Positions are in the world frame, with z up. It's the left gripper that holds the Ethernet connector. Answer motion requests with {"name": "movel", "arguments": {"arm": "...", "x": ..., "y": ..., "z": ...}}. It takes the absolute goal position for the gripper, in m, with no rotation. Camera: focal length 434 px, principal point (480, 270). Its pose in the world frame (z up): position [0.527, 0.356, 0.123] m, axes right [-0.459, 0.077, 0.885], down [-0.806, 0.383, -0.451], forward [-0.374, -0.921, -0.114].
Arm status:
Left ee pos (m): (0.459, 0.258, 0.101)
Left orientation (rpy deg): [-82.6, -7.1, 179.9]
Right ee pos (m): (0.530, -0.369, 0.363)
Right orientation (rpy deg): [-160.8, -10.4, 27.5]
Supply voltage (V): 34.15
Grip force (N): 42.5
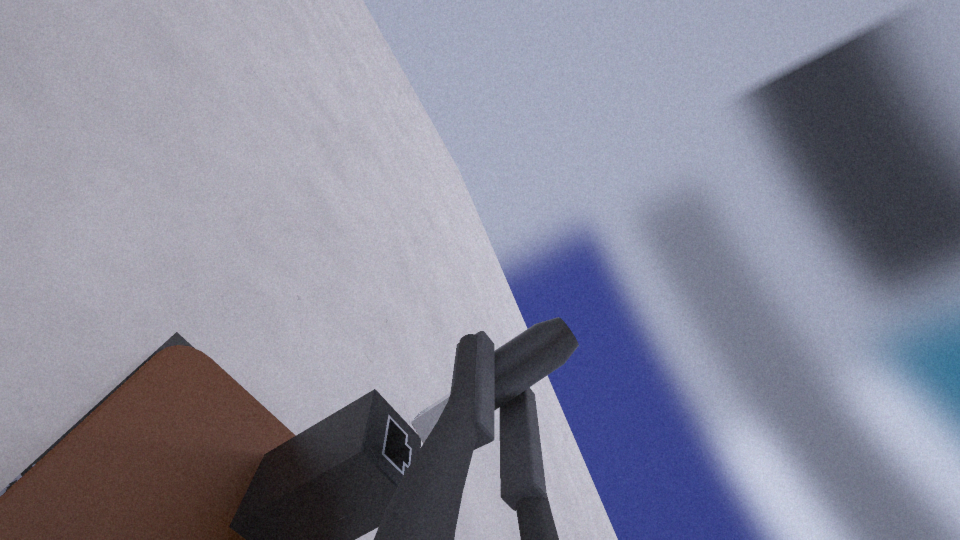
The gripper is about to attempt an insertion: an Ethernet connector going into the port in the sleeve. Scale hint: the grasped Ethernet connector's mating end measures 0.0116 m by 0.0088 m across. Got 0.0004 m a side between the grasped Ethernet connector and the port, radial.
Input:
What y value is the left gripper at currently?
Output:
0.258 m
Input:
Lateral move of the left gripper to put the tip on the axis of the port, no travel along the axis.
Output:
{"name": "movel", "arguments": {"arm": "left", "x": 0.460, "y": 0.259, "z": 0.101}}
